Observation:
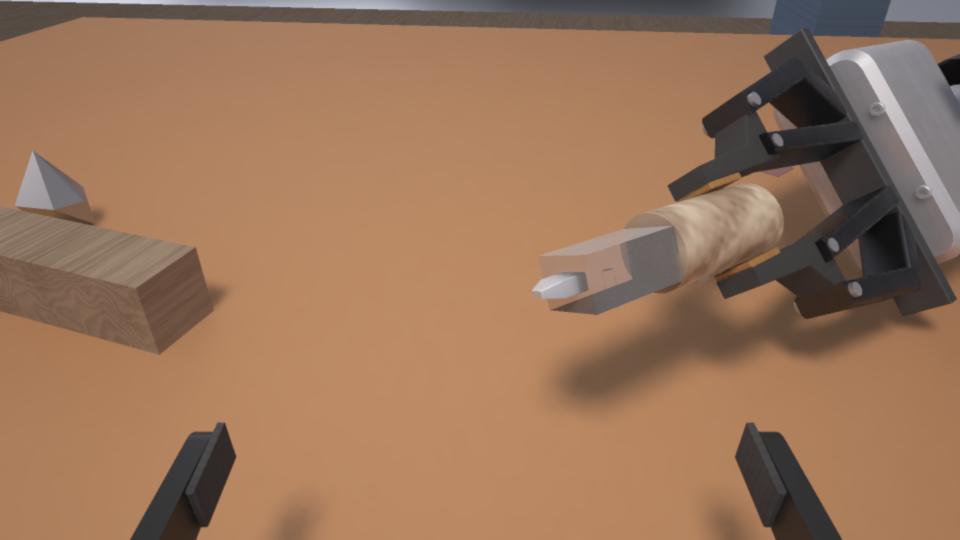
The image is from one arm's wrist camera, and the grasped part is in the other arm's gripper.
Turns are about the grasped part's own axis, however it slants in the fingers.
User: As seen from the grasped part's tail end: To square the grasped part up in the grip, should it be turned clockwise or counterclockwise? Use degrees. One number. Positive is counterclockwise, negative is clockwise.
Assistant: -19

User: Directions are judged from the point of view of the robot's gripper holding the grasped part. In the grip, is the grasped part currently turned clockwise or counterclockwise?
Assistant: Counterclockwise

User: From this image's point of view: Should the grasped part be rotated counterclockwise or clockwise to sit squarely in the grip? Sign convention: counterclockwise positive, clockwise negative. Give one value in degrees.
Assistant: +19

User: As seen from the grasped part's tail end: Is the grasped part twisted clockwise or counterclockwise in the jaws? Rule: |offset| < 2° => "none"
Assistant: Counterclockwise
